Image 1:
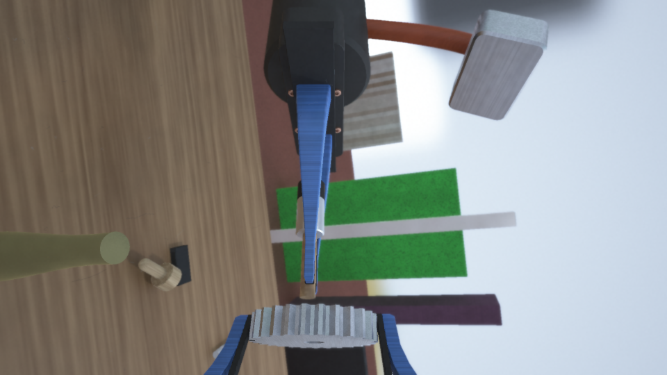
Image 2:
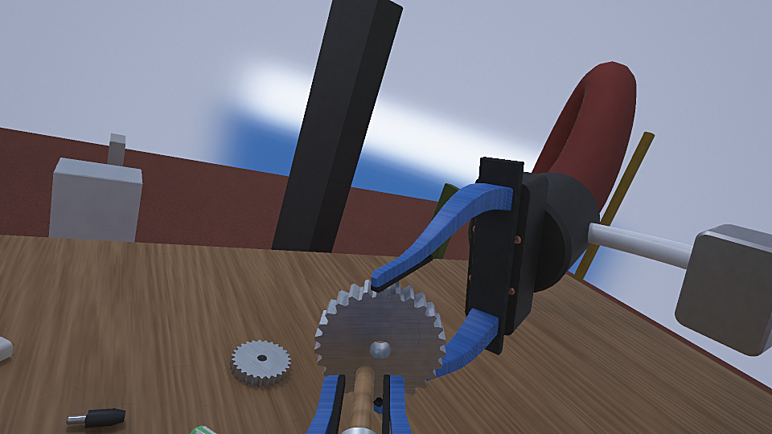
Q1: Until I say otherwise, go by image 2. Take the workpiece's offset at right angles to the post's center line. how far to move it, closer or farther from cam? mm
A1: farther, 4.5 mm

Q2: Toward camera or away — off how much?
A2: 4.5 mm toward the camera.

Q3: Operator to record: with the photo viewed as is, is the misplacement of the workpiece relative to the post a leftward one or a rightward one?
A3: Rightward

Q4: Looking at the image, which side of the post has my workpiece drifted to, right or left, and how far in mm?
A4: Right, 5.4 mm

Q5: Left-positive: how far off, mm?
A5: -5.4 mm
